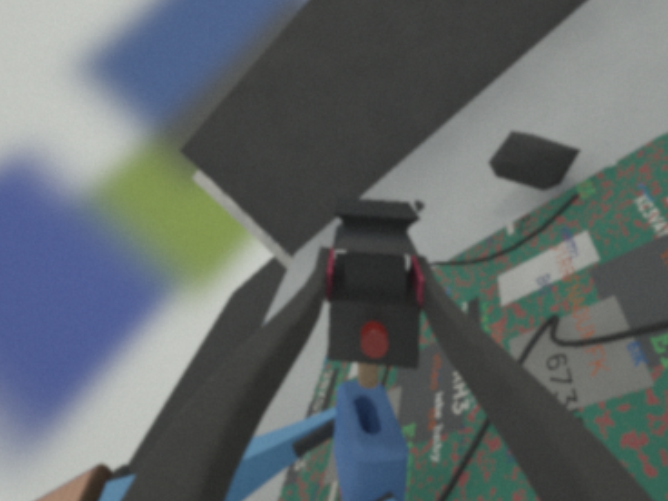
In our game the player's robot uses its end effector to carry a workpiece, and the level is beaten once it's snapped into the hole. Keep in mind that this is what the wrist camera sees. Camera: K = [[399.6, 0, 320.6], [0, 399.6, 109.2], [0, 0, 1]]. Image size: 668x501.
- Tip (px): (367, 373)
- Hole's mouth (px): (367, 412)
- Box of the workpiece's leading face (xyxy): [358, 360, 377, 388]
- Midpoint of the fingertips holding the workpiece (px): (371, 262)

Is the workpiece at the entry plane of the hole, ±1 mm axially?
No
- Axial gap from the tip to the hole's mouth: 0.0184 m
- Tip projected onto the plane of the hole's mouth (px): (363, 429)
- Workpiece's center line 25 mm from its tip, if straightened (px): (372, 296)

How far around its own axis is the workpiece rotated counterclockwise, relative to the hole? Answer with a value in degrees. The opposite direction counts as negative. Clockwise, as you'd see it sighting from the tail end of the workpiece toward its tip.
-13

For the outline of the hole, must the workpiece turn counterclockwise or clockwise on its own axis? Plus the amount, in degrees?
13° counterclockwise

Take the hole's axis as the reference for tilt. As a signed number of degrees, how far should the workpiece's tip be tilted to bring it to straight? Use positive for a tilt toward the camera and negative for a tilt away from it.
-4°

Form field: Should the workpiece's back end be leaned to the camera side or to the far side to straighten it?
The back end should be leaned 4° to the camera side.

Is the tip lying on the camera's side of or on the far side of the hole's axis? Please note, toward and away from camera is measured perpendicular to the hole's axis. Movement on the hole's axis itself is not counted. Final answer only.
Camera's side

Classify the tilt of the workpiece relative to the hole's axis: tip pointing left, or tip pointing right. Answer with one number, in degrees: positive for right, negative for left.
1
